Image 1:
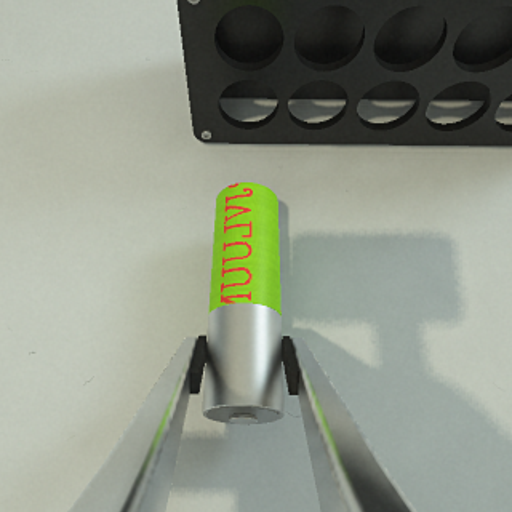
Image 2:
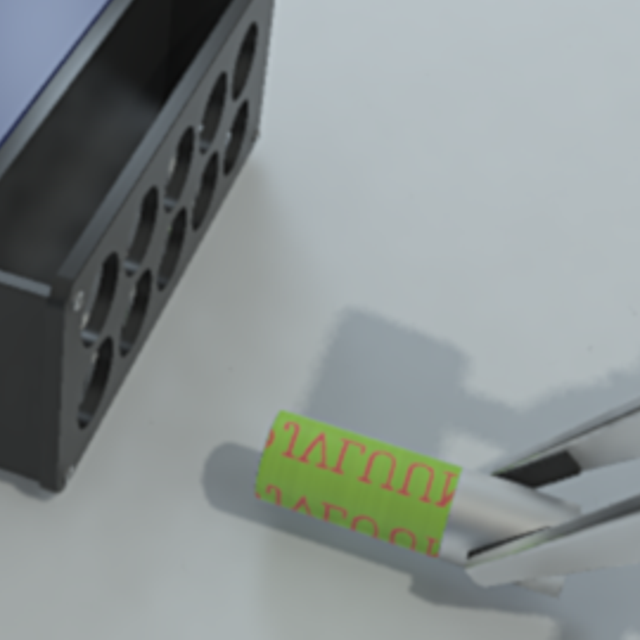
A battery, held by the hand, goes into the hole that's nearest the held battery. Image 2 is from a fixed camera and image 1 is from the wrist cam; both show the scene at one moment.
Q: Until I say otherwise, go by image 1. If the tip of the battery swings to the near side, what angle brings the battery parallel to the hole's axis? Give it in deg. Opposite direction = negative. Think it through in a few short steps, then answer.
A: If it were straight, the battery would be seen about 51° from end-on
It's seen about 51° from end-on
Its tail end leans 51 - 51 = 0°
So: 0
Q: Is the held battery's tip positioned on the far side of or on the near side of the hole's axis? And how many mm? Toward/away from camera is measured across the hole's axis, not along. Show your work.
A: Image 1: tip at (246, 202), hole at (248, 105)
Image 2: tip at (267, 453), hole at (95, 382)
Let g be the gap along the axis, d the offset away from image 1's camera, and s the offset to the right in image 1
s ≈ 0.2 mm
In image 1 it looks 30.9 mm out along the axis: 0.63 g + 0.78 d = 30.9
In image 2 it looks 42.8 mm out along the axis: 0.97 g + 0.17 d + 0.16 s = 42.8
Solving: g = 43.3 mm, d = 4.7 mm
So: Far side, 4.7 mm
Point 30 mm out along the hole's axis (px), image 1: (247, 163)
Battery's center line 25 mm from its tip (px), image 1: (245, 265)
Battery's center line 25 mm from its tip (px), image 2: (372, 487)
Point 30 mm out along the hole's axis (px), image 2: (215, 421)
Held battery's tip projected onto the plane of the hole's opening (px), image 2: (95, 397)
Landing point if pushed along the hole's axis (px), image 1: (248, 116)
